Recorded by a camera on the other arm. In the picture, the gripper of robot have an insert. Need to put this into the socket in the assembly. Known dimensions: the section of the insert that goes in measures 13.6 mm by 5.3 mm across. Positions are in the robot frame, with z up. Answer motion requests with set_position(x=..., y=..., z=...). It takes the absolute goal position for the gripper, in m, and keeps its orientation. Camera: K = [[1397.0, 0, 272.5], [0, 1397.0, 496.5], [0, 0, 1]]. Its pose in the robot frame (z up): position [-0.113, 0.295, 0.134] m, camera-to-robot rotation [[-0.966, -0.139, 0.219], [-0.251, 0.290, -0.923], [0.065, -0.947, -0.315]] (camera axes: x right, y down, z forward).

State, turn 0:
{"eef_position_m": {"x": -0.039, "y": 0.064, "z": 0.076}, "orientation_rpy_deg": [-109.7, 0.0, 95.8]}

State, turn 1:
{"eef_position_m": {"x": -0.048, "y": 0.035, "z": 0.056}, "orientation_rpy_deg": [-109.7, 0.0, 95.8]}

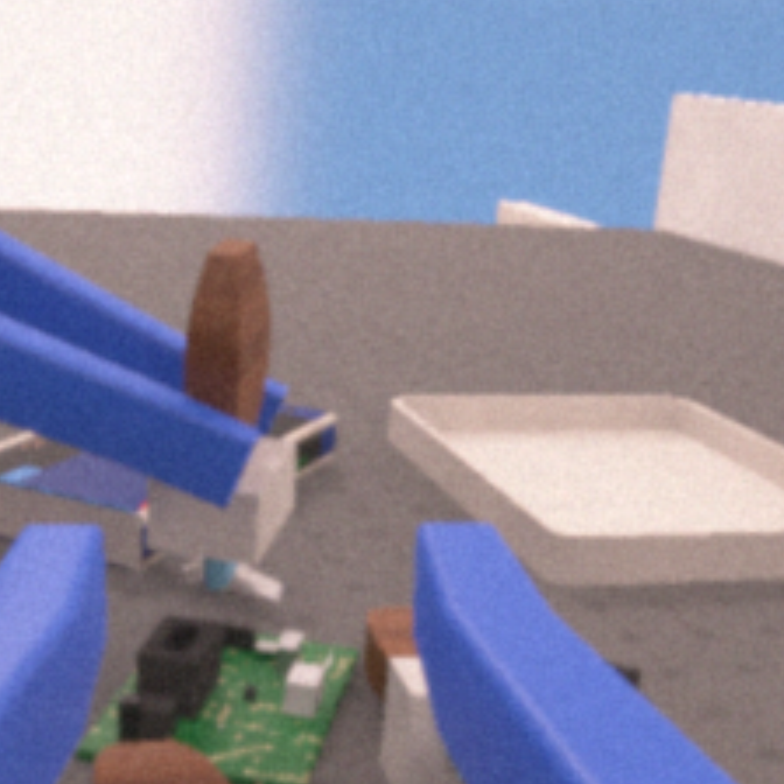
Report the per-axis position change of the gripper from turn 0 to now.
{"x": -0.009, "y": -0.029, "z": -0.020}
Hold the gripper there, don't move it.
set_position(x=-0.048, y=0.035, z=0.056)
